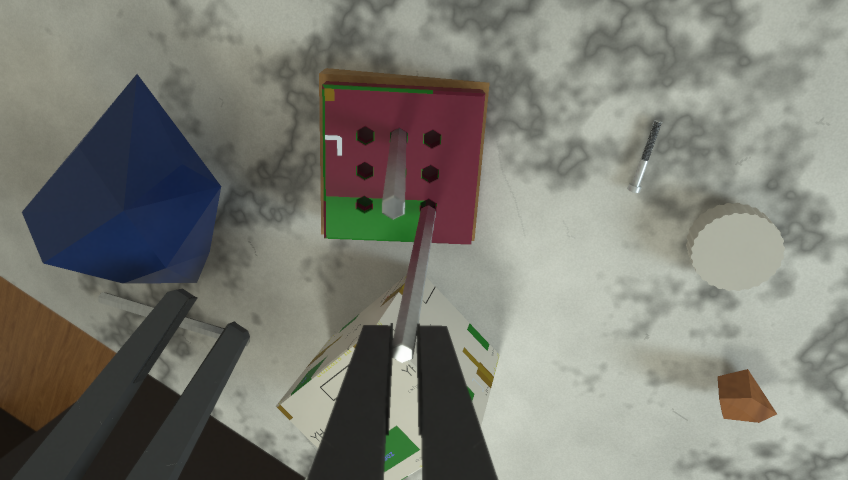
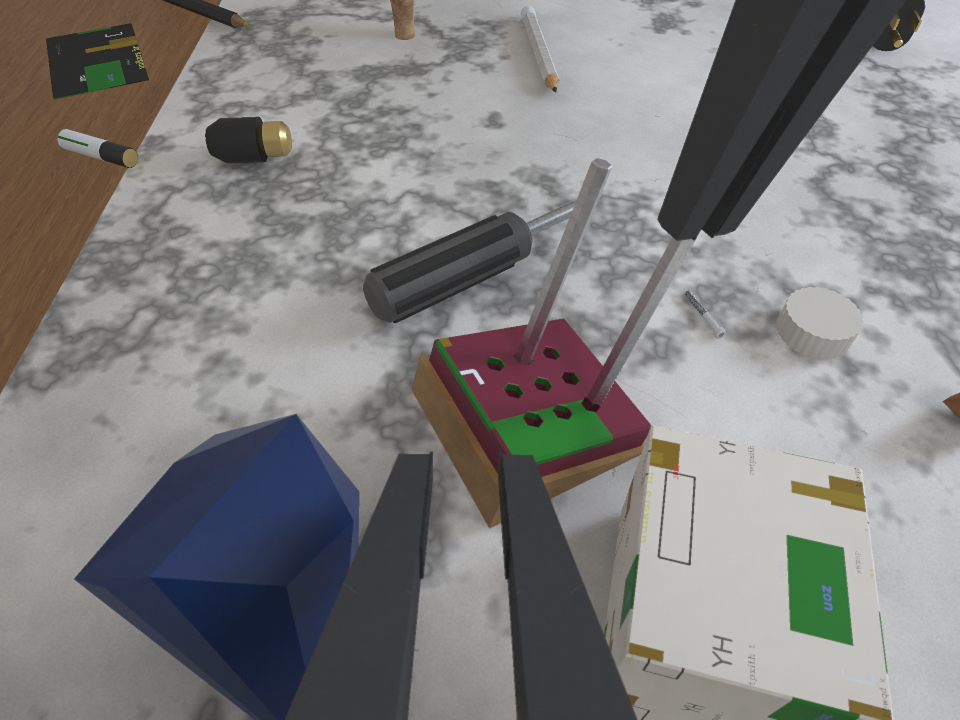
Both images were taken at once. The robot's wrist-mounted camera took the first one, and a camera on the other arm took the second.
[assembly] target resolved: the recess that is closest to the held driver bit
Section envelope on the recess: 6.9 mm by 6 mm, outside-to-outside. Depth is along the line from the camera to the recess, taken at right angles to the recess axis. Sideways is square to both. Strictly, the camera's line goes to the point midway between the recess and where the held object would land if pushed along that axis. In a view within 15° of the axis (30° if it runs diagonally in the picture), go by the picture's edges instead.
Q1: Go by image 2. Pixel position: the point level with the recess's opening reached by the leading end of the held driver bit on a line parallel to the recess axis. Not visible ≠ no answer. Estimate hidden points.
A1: (591, 405)
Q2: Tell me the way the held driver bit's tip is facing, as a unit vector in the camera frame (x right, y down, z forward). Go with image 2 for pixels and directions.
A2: [-0.20, 0.63, 0.75]
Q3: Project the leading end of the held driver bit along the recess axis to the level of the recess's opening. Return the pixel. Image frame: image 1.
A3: (428, 209)
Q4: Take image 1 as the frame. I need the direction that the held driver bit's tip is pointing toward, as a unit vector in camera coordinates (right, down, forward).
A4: [0.08, -0.45, 0.89]
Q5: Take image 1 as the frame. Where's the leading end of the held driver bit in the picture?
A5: (428, 212)
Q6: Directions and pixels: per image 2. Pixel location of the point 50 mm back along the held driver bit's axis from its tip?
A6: (652, 294)
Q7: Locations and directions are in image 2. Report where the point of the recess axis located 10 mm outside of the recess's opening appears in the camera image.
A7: (601, 384)
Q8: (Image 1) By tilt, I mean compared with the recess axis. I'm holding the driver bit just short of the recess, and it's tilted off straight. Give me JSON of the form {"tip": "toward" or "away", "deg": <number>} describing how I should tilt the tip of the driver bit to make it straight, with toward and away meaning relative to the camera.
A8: {"tip": "away", "deg": 4}
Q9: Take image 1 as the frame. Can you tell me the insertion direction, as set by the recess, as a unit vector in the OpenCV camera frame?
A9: [-0.02, -0.38, 0.92]
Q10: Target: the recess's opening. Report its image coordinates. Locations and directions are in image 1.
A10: (428, 207)
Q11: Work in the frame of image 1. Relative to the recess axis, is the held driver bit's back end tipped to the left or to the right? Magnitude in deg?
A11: Left, 6 degrees
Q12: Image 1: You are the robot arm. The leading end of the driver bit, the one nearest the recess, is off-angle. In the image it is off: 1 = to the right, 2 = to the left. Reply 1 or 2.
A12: 1
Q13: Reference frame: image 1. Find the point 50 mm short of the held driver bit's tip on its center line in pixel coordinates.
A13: (415, 281)
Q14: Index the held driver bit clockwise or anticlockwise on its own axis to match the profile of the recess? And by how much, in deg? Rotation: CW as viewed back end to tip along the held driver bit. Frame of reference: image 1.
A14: Clockwise, 2 degrees
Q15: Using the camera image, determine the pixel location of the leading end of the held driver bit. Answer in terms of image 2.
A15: (595, 398)
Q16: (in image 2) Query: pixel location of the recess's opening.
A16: (590, 404)
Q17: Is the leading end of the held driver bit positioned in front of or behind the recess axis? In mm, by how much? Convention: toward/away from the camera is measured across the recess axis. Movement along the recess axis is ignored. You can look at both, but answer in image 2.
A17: In front, 0.4 mm
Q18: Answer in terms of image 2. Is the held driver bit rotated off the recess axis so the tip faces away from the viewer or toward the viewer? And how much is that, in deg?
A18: Away, 8 degrees
